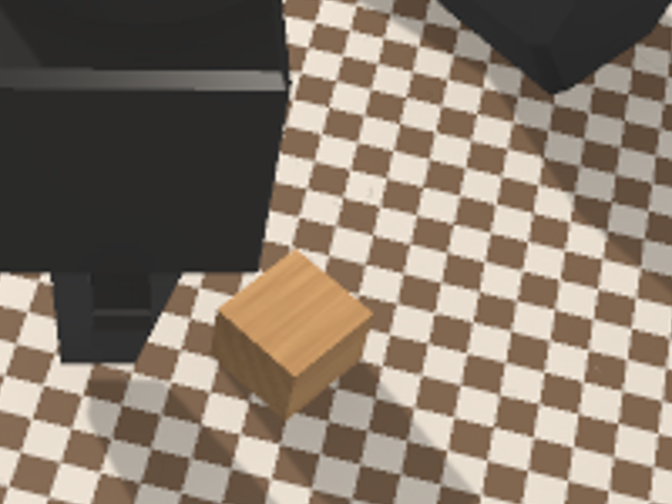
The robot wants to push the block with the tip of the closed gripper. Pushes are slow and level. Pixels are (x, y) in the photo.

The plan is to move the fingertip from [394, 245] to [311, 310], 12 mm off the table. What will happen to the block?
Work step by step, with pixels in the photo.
In the photo, it goes mostly left.
The center of mass is at [290, 334]. Projected to the push's height, it's at [292, 325].
The push's line passes through the center of mass.
Pushing left, through the center of mass, slides it with almost no turn.
Answer: It slides along with almost no turn.
